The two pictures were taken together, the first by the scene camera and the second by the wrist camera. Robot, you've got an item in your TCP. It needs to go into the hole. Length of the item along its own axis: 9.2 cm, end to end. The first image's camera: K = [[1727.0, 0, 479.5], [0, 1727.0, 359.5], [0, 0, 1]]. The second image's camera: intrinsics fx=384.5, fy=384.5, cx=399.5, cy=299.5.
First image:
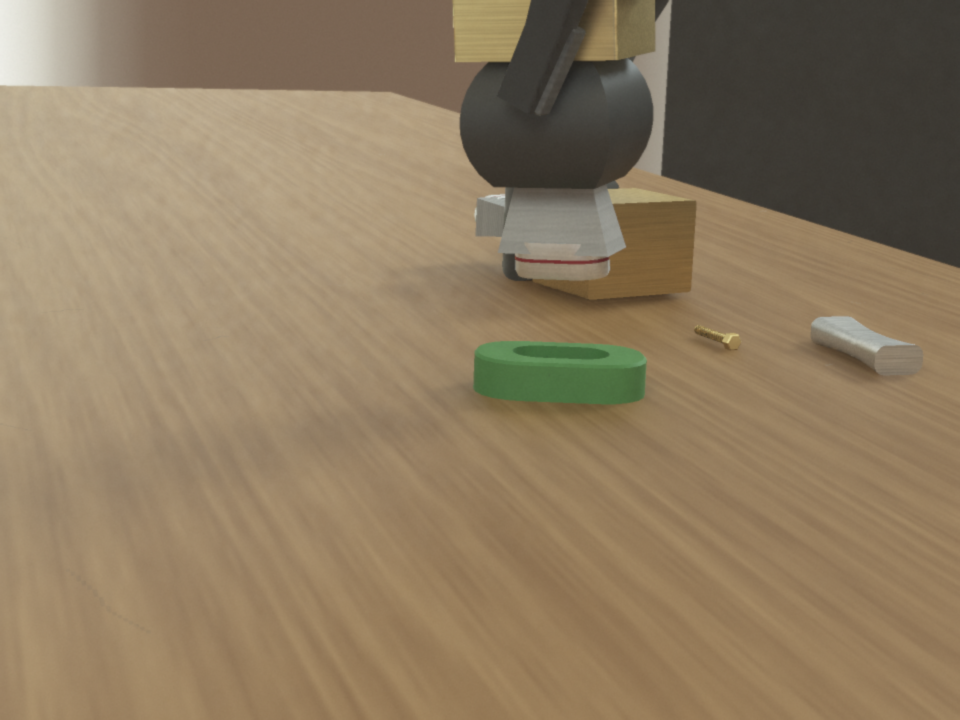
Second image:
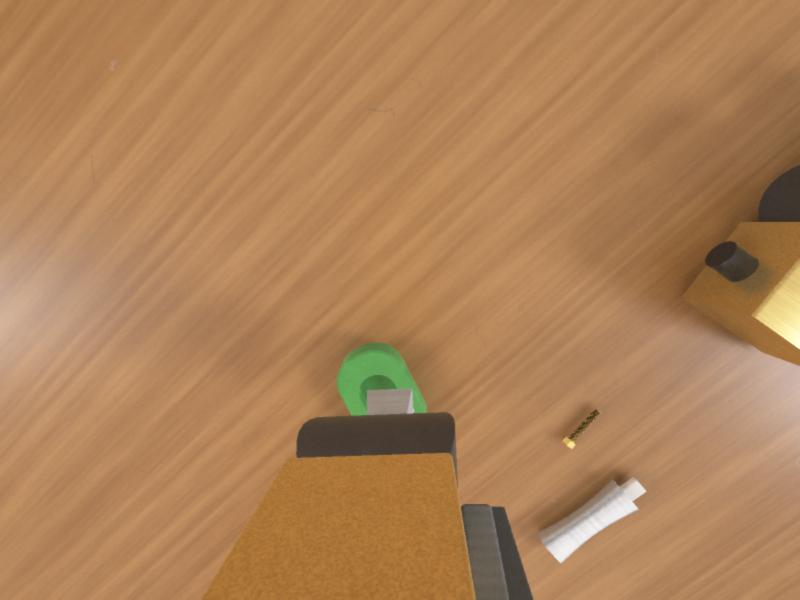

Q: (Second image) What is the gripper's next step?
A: Swing the item's tail end 3 deg right and 3 deg farther from the camera, pivoting on its tip. Twist it 22 deg counterclockwise, as seen from its tail end. Shift the item 4.0 mm left and 2.7 mm farther from the camera. Then guide it straight in.
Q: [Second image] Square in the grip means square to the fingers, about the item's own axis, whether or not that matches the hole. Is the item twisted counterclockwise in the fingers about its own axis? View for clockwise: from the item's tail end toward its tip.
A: yes
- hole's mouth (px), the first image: [561, 352]
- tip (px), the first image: [562, 274]
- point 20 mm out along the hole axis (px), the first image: [564, 278]
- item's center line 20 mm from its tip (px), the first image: [560, 200]
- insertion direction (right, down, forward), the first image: [-0.04, 0.98, 0.22]
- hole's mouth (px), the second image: [384, 404]
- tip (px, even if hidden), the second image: [393, 424]
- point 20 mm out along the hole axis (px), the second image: [381, 430]
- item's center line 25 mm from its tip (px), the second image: [388, 465]
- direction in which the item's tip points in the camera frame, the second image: [0.05, -0.14, 0.99]
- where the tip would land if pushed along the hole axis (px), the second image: [394, 398]
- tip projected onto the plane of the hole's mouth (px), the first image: [559, 348]
